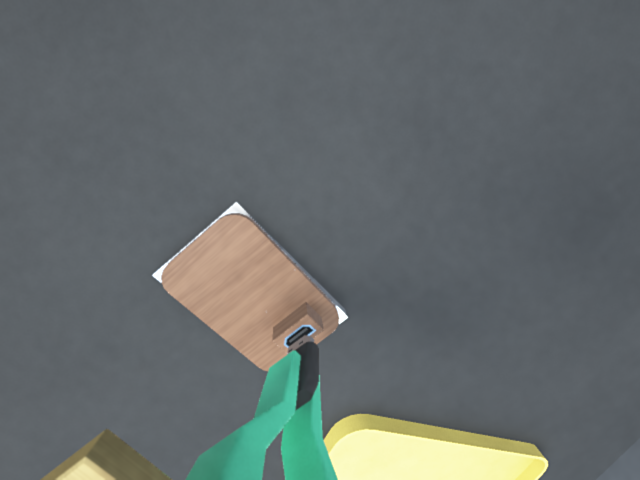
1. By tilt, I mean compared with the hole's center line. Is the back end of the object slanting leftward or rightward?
It slants leftward.

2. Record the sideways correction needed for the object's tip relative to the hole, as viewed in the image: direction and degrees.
Left, 6.1°
